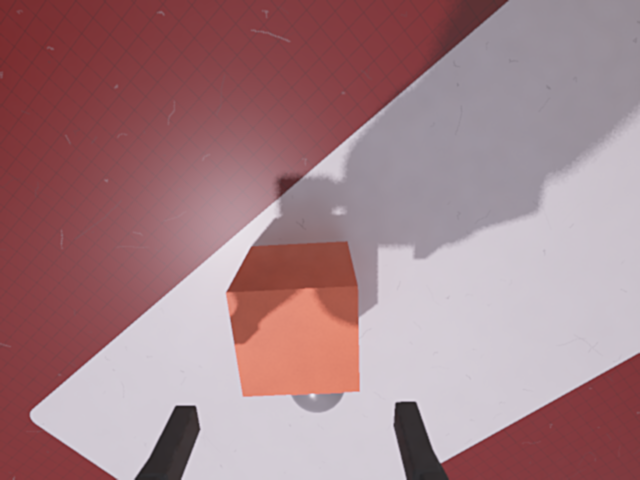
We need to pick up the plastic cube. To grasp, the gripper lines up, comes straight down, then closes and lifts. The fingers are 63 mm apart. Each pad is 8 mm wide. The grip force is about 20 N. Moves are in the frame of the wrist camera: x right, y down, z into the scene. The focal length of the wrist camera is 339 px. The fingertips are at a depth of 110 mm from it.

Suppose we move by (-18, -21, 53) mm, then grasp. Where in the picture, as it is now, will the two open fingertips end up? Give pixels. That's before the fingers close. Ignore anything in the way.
(201, 316) and (332, 314)

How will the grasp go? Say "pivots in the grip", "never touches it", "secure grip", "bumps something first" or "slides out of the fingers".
bumps something first
